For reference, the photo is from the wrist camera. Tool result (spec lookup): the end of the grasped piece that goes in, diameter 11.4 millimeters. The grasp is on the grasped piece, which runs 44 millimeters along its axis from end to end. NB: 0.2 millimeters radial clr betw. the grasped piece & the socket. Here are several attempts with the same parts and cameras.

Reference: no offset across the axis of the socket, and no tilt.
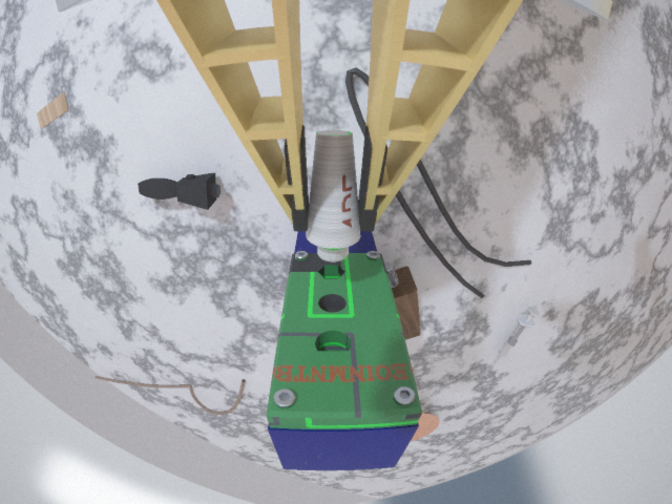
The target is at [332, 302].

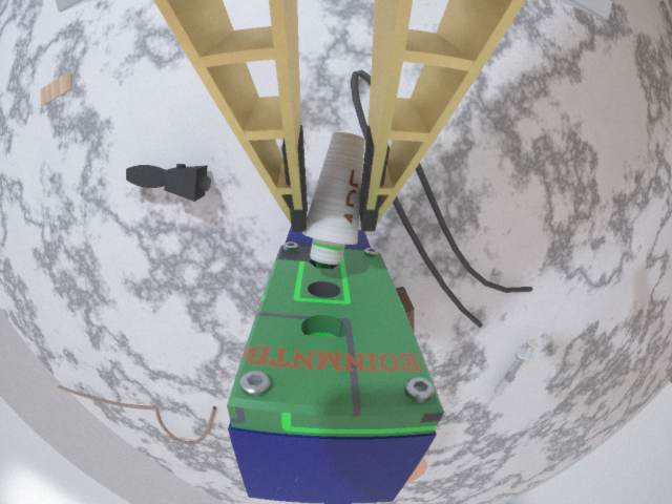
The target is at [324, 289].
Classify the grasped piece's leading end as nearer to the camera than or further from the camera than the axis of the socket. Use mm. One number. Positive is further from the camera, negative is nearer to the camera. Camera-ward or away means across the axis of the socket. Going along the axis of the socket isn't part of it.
6.0
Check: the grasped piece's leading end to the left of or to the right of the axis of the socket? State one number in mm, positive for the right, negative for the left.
-0.4
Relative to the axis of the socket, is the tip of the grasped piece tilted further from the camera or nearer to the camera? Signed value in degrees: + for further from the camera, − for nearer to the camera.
-12
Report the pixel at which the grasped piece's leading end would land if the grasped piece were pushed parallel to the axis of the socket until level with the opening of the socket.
[323, 281]
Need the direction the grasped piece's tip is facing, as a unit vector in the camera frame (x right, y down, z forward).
[-0.18, 0.97, 0.17]
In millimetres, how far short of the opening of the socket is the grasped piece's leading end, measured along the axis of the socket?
8.4 mm

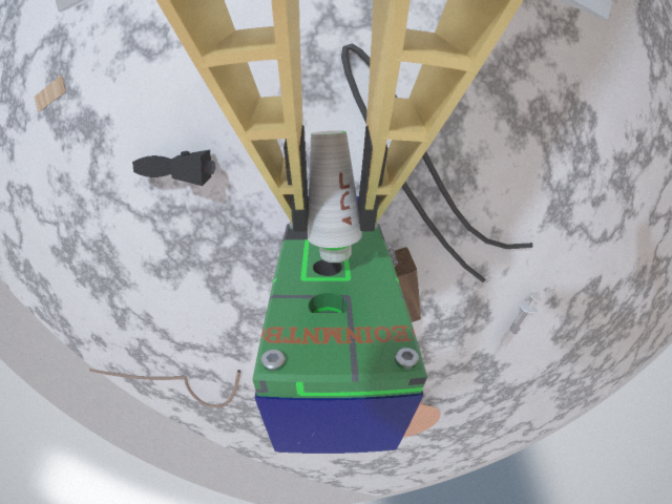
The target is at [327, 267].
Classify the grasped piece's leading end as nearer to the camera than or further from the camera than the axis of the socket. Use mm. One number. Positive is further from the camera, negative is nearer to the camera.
-3.7
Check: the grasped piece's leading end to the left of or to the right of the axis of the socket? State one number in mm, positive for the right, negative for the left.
3.1
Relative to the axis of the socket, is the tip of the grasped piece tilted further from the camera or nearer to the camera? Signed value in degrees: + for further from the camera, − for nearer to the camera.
-3
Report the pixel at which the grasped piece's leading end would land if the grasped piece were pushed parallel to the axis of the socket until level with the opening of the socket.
[335, 272]
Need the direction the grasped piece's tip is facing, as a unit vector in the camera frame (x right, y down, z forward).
[0.06, 0.88, 0.46]
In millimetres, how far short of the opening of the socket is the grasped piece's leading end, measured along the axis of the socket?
8.0 mm

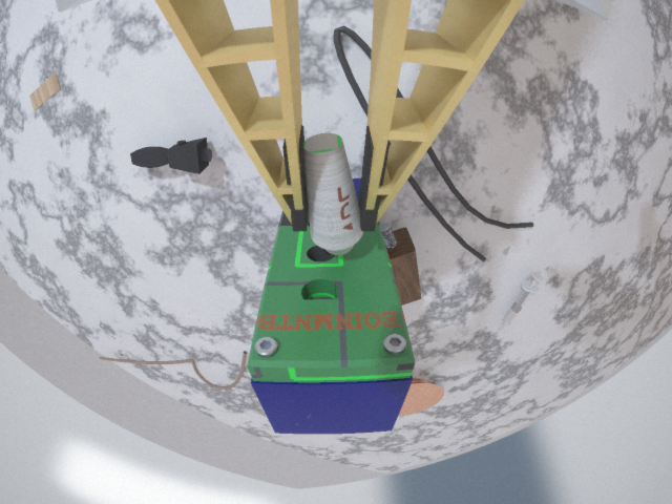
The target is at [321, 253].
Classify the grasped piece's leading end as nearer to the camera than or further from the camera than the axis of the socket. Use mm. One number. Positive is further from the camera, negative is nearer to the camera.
-2.7
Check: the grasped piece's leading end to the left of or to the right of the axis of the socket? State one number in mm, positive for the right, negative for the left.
7.2
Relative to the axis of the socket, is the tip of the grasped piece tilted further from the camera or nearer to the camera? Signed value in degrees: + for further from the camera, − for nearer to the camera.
14
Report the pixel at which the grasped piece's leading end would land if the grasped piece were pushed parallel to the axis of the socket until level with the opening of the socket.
[339, 256]
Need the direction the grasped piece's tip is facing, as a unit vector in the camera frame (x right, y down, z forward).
[0.13, 0.64, 0.76]
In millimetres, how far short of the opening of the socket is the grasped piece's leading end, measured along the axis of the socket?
5.9 mm

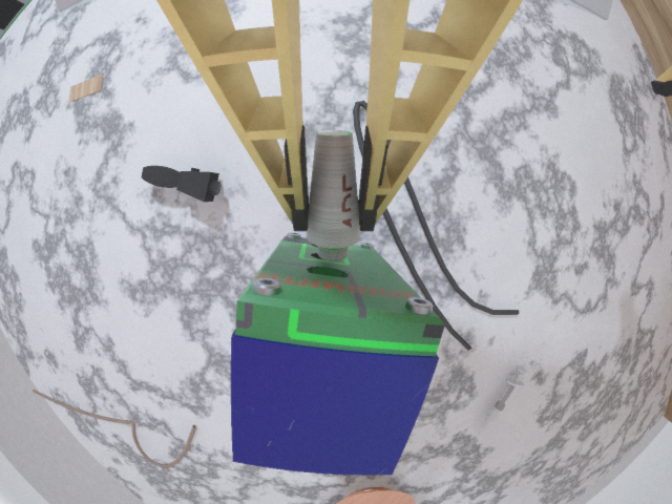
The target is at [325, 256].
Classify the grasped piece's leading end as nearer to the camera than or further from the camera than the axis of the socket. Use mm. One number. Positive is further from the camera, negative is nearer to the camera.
-2.9
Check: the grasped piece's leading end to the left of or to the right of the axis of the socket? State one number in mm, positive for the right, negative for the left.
2.5
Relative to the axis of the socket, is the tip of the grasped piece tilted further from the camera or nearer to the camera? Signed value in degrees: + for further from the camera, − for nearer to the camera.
21
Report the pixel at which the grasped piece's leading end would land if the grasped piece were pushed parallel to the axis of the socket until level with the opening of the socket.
[332, 259]
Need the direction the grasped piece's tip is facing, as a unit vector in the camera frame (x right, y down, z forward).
[0.00, 0.86, 0.52]
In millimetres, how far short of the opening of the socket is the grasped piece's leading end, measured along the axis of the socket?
2.2 mm

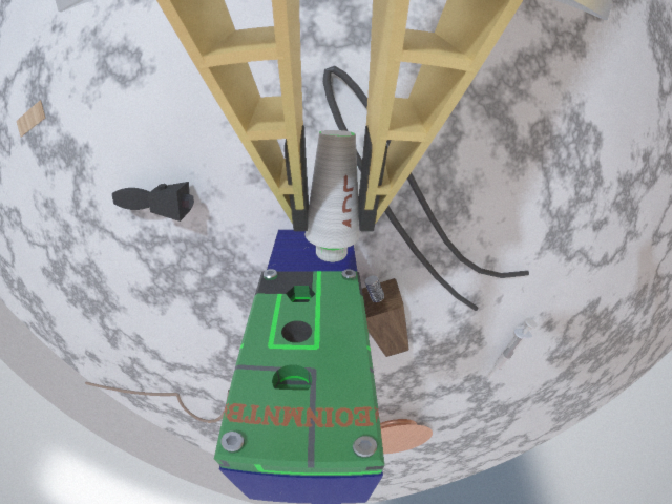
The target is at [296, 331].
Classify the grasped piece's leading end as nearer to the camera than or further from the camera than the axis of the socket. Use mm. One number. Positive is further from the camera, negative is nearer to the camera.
15.5
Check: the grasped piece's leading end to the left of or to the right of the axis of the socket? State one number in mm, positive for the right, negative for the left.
13.9
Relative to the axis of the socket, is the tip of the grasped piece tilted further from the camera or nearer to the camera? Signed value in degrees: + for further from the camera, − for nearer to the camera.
0
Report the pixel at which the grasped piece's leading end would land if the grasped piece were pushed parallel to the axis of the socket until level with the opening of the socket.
[330, 303]
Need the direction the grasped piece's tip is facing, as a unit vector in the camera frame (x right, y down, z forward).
[-0.04, 0.85, 0.52]
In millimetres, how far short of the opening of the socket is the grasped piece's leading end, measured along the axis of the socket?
24.4 mm

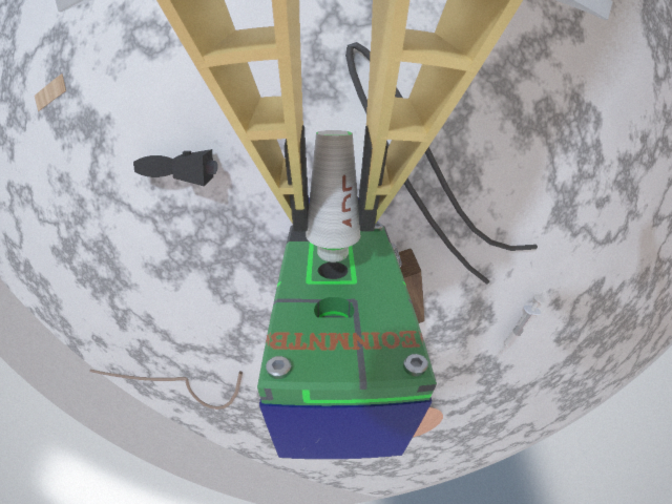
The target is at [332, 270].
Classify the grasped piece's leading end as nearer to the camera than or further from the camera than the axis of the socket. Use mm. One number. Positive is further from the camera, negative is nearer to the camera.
0.0
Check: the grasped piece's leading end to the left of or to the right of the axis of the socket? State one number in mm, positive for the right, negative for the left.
-0.1
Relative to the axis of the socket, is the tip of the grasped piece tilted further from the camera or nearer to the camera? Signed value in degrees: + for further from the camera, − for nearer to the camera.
0
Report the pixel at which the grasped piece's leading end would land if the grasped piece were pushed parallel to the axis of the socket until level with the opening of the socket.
[332, 270]
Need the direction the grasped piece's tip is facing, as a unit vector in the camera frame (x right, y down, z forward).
[0.00, 0.86, 0.52]
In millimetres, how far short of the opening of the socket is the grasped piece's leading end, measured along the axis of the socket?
7.5 mm

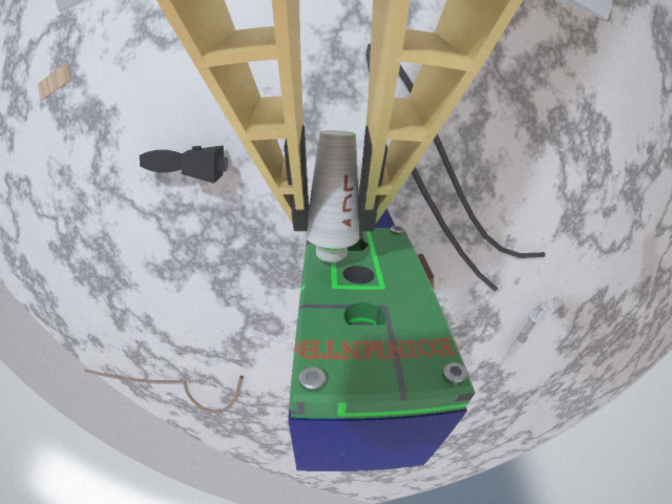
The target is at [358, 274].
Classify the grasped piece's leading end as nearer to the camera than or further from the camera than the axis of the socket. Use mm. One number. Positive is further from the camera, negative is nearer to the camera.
4.3
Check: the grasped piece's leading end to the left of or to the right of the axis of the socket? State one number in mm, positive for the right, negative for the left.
-10.6
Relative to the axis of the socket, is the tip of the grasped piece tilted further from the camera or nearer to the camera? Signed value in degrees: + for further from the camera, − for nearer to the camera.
0
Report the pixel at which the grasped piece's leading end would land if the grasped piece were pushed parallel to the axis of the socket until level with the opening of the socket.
[330, 265]
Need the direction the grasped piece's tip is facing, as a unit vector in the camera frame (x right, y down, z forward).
[-0.04, 0.86, 0.50]
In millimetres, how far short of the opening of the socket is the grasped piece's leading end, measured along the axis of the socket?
5.2 mm
